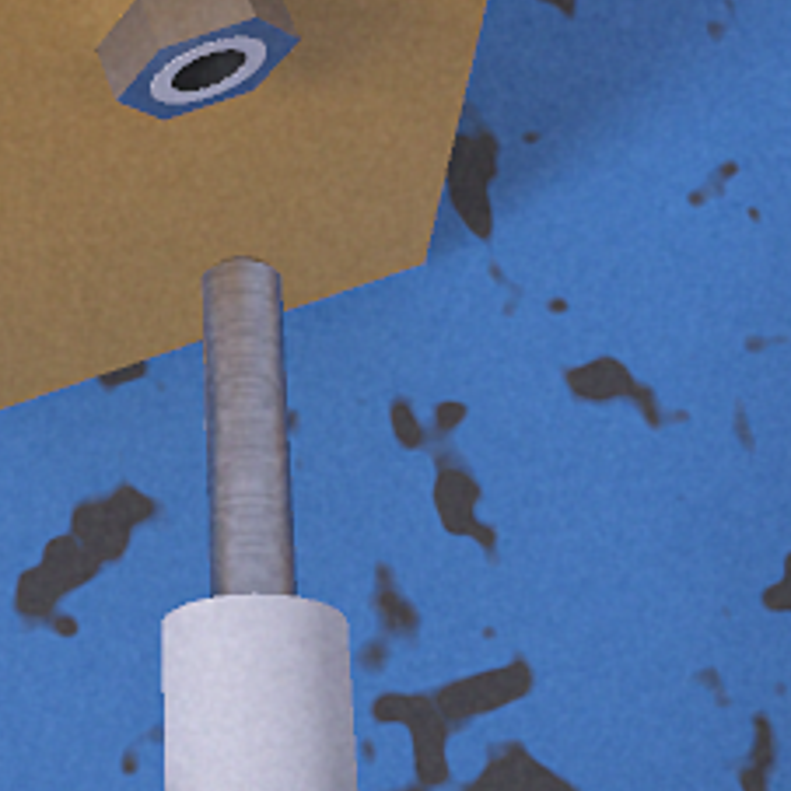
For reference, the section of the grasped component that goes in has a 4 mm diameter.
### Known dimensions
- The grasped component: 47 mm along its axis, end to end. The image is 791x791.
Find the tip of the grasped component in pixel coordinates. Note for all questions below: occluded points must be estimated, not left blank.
(241, 268)
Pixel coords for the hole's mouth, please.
(208, 70)
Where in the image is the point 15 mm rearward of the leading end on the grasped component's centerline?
(252, 560)
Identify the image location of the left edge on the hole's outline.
(170, 85)
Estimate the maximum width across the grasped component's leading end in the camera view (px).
55
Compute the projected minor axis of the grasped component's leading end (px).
25
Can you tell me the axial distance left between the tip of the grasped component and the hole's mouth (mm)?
11.6
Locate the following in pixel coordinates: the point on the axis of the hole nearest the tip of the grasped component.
(287, 262)
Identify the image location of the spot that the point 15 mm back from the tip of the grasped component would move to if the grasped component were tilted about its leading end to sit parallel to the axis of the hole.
(354, 552)
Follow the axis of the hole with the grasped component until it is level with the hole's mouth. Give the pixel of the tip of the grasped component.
(163, 73)
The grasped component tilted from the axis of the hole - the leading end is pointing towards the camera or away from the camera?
away
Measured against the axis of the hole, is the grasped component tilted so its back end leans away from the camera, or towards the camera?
towards
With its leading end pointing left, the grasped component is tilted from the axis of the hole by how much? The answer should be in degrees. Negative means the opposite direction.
-18
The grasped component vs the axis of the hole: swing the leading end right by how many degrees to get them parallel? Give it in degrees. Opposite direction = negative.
-18
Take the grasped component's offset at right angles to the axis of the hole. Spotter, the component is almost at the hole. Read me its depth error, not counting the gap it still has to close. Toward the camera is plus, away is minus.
+1.8 mm
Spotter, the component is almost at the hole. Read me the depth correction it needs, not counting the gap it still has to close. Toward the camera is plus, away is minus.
-1.8 mm
